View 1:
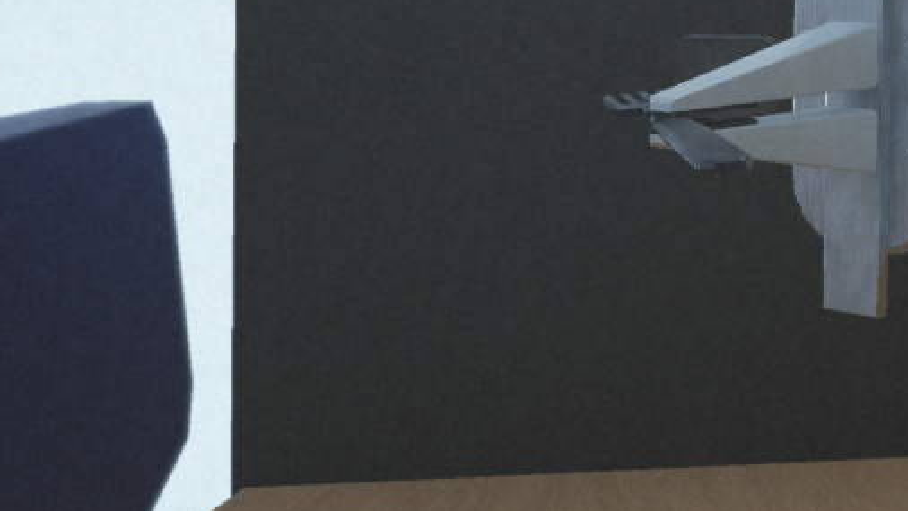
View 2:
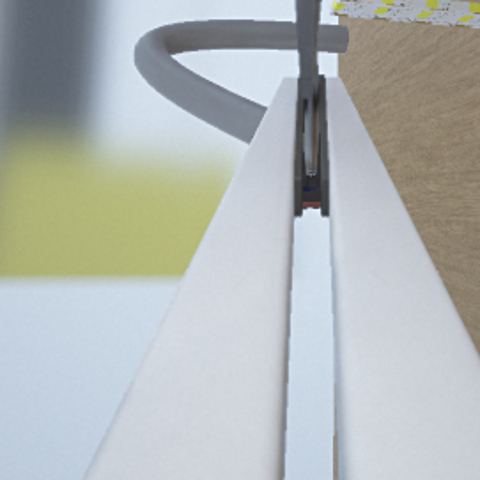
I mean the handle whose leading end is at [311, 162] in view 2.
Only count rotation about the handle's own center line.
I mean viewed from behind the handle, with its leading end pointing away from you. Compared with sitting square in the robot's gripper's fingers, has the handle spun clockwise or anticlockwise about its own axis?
clockwise
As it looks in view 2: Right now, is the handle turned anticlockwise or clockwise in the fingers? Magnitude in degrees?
5.3° clockwise
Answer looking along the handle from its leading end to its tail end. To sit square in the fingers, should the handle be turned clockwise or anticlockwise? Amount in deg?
5.3° clockwise
